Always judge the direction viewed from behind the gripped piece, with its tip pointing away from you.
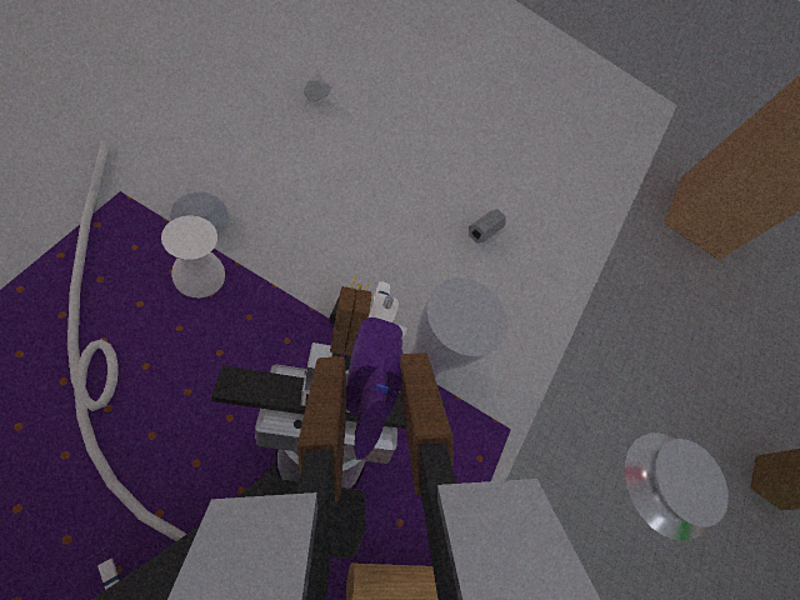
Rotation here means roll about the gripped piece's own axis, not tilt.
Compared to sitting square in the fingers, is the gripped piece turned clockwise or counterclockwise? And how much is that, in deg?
clockwise, 19.9°
